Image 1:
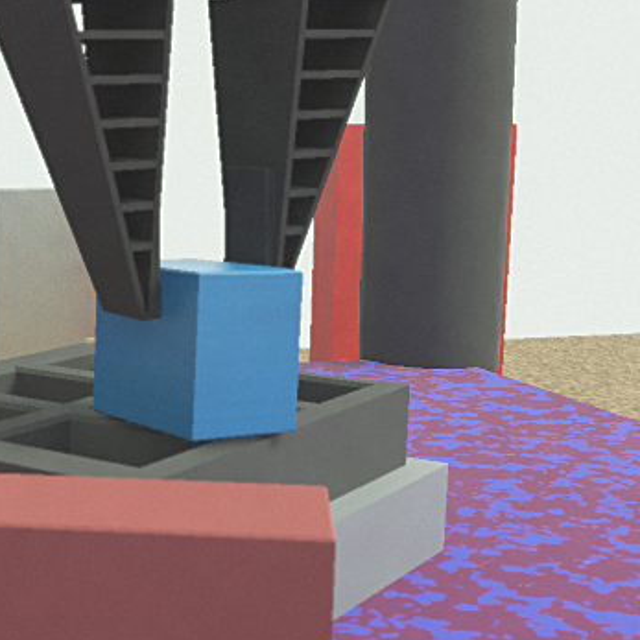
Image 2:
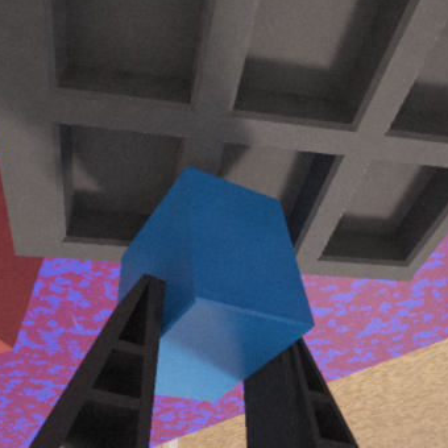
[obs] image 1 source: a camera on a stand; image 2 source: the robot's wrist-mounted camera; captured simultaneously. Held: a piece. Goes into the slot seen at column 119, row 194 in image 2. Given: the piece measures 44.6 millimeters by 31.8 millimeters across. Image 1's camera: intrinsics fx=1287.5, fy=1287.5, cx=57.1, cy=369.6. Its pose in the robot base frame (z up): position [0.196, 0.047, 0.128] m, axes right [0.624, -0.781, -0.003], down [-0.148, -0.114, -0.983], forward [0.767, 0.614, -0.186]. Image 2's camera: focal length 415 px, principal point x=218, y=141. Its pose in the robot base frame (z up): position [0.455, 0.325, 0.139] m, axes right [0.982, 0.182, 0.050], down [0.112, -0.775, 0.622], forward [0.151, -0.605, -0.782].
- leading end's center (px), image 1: x=190, y=421
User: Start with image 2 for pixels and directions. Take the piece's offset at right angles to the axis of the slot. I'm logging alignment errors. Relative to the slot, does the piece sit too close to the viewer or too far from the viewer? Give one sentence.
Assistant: It sits too far from the viewer.
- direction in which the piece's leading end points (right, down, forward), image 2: [-0.10, -0.63, 0.77]
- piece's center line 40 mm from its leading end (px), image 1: x=197, y=266
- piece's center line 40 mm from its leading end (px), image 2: x=206, y=357
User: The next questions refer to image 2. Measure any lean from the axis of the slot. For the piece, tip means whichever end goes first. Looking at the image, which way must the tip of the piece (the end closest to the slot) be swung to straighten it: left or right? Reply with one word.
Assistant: right
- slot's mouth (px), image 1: x=101, y=437
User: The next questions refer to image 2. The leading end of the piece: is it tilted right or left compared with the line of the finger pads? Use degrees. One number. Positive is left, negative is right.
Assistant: 5
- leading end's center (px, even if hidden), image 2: x=197, y=227
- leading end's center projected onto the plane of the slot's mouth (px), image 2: x=197, y=224
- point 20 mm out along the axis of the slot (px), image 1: x=101, y=359
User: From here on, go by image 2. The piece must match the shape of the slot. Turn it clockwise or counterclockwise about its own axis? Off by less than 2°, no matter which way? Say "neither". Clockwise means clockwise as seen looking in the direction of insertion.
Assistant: counterclockwise
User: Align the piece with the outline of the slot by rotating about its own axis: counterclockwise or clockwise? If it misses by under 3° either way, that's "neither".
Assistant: counterclockwise
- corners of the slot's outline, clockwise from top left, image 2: x=57, y=126, x=185, y=140, x=167, y=247, x=65, y=239
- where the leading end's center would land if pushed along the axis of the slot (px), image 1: x=190, y=425
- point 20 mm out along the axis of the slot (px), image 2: x=108, y=250
